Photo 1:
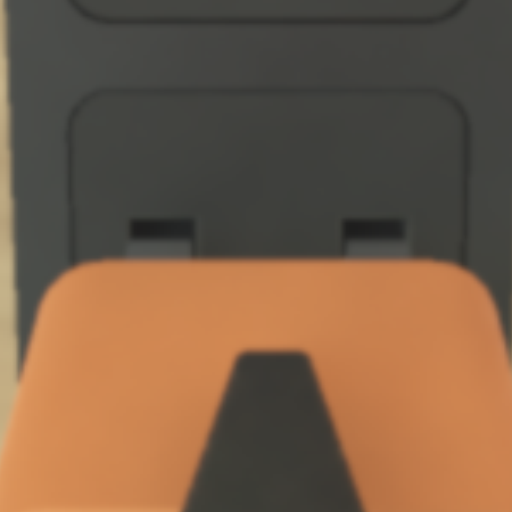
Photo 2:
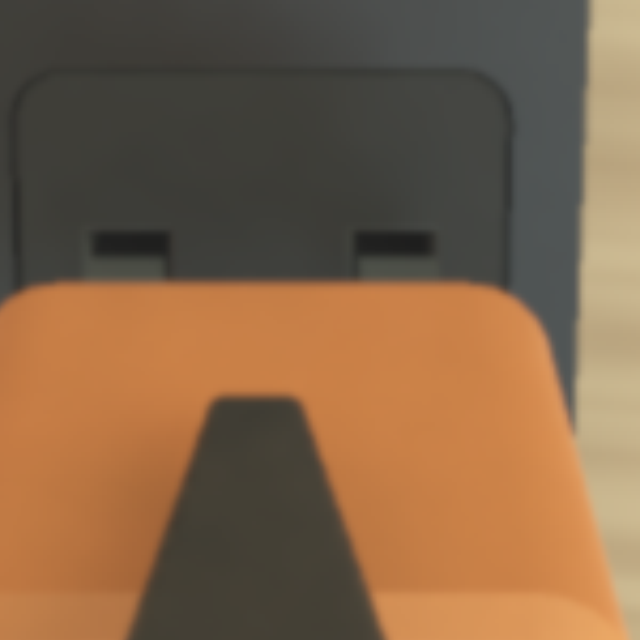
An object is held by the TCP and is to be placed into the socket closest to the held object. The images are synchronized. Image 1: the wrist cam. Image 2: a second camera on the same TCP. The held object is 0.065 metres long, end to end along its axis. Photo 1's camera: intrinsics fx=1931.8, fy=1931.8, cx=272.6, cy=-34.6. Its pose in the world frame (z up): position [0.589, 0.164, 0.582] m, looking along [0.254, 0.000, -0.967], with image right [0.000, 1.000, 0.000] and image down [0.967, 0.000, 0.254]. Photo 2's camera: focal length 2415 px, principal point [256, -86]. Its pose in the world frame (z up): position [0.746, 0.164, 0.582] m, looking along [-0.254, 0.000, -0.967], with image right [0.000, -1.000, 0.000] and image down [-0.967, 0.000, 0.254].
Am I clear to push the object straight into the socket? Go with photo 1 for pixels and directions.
Yes. It's lined up and straight, so guide it straight in.
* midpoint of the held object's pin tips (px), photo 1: [268, 256]
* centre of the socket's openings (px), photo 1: [268, 239]
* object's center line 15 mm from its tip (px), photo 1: [267, 320]
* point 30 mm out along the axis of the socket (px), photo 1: [267, 371]
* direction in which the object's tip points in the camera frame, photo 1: [0.00, -0.25, 0.97]
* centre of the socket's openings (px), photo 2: [261, 257]
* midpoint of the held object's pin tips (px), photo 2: [261, 278]
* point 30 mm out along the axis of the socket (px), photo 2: [262, 422]
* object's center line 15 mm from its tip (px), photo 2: [262, 357]
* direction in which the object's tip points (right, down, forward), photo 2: [0.00, -0.25, 0.97]
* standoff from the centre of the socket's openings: 4.3 mm
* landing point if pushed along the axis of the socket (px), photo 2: [261, 257]
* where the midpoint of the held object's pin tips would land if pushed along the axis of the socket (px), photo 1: [268, 239]
